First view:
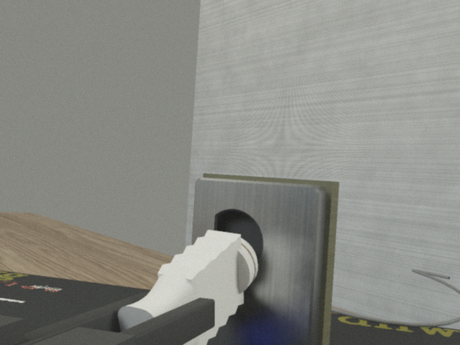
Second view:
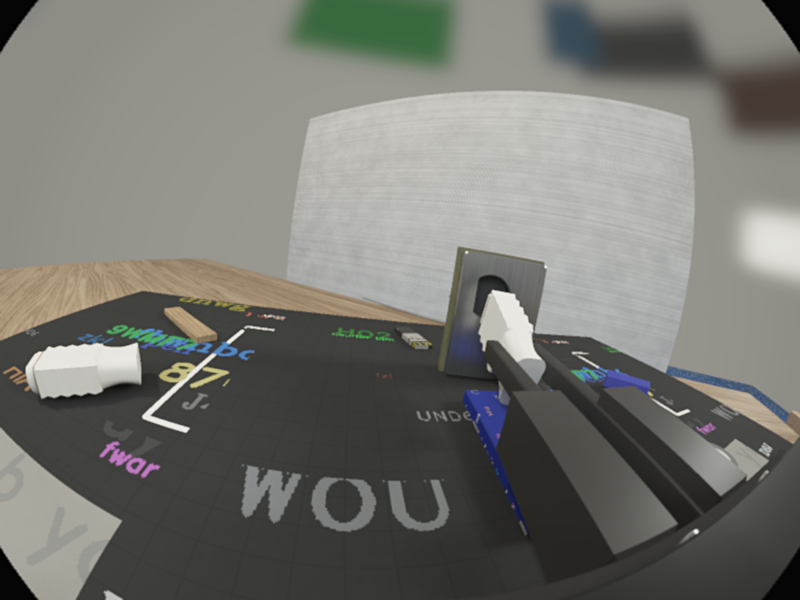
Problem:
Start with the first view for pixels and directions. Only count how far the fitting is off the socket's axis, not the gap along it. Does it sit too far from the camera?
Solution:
No.
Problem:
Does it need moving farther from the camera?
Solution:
Yes.
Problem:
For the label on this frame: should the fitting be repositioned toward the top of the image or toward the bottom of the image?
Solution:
Top
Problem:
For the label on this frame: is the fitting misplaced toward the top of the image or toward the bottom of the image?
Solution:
Bottom
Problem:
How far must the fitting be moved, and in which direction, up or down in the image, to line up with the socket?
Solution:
7 mm up
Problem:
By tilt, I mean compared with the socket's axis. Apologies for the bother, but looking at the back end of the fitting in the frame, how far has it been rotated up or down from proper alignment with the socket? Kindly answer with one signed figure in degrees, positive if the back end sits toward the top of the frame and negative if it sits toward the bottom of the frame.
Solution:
-17°
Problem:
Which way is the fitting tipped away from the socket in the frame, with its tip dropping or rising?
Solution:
rising
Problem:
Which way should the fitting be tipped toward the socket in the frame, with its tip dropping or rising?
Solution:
dropping
